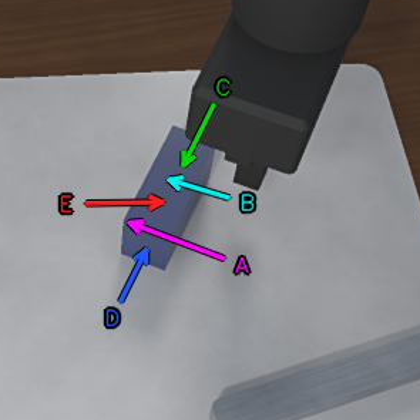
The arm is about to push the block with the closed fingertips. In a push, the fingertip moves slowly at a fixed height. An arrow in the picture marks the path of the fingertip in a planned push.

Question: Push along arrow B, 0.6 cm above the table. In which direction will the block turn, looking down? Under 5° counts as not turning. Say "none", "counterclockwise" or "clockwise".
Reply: counterclockwise
